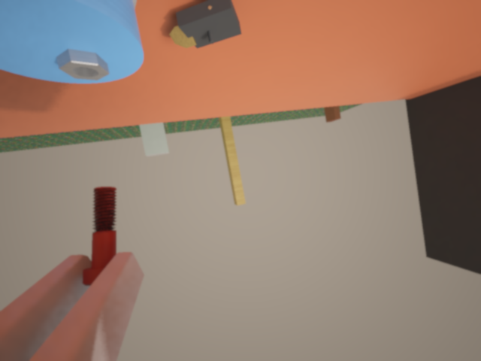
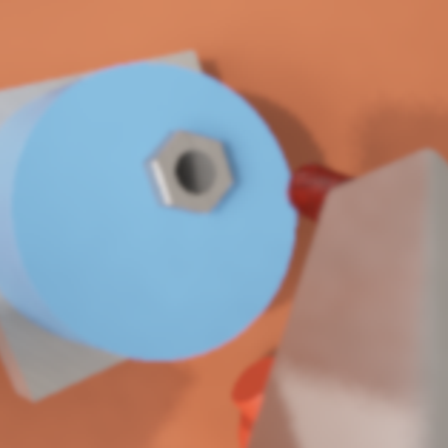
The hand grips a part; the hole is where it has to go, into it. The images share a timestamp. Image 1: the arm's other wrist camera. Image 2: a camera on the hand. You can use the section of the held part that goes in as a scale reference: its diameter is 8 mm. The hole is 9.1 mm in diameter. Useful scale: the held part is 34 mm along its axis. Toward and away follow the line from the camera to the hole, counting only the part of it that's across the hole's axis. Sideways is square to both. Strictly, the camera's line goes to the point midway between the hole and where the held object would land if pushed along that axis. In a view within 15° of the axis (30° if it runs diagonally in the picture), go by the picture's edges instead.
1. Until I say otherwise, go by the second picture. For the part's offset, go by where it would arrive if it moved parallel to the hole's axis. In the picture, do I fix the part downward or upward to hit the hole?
Fix it upward in the picture.
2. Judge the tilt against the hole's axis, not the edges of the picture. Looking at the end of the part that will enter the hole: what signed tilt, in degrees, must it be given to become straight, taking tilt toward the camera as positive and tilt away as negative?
9°
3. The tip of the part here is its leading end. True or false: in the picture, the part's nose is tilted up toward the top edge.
True
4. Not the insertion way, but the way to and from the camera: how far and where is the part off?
9.7 mm too close to the camera
